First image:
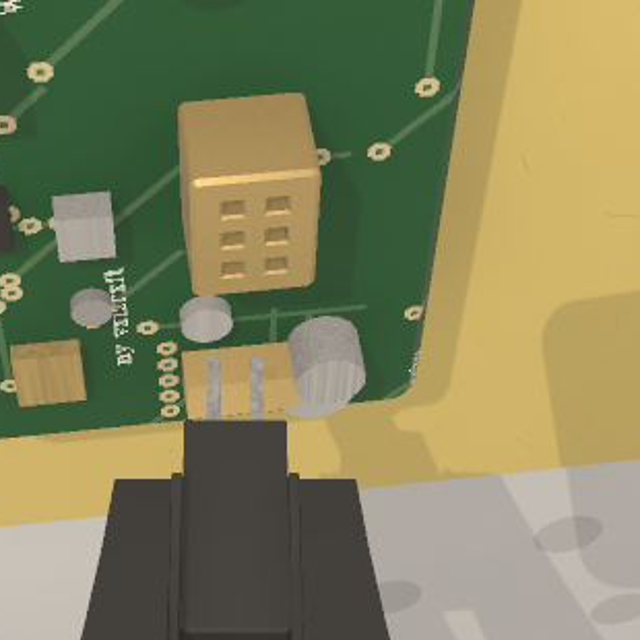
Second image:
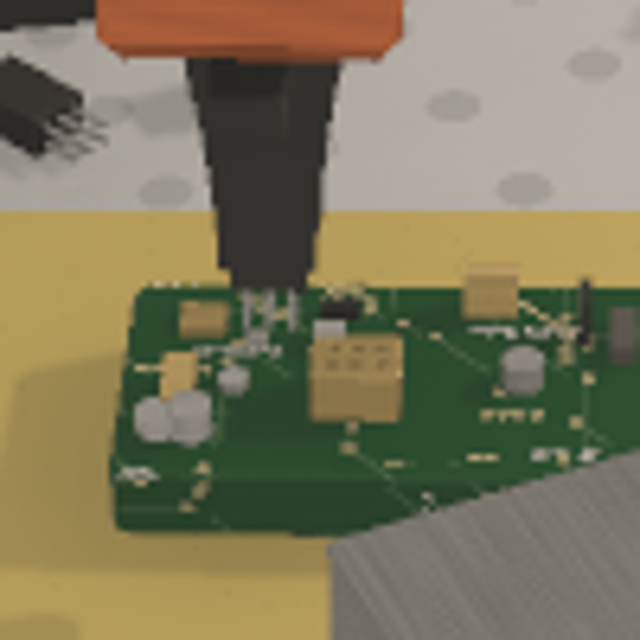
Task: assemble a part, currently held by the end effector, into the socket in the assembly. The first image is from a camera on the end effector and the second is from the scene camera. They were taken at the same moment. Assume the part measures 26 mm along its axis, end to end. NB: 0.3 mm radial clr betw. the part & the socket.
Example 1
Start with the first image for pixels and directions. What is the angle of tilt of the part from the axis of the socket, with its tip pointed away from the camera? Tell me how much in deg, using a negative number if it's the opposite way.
2
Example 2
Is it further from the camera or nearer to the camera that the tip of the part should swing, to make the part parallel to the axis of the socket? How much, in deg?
2° nearer
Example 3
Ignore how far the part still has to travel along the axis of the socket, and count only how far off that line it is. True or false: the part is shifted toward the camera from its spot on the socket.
False
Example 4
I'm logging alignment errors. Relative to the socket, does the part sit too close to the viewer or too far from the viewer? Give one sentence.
It sits too far from the viewer.
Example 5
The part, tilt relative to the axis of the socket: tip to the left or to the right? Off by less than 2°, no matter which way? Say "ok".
Right
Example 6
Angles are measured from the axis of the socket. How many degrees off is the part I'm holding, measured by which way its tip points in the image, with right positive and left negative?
7°
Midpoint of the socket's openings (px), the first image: (255, 238)
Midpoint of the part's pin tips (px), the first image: (235, 386)
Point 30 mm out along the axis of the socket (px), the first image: (312, 566)
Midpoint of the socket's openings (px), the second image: (356, 355)
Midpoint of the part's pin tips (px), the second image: (270, 322)
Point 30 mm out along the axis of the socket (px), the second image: (352, 195)
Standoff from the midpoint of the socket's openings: 4.6 mm
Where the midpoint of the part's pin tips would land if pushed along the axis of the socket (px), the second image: (271, 346)
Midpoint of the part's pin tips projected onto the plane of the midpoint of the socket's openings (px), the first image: (228, 342)
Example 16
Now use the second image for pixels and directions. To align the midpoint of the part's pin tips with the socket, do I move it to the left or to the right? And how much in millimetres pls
12.7 mm right
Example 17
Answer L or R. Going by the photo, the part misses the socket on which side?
L
